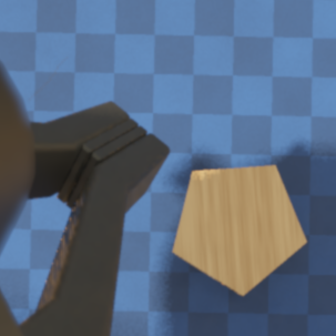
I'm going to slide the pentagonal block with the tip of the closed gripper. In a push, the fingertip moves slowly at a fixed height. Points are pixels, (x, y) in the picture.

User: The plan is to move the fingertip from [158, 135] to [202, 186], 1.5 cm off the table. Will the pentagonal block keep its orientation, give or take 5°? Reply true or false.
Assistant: true
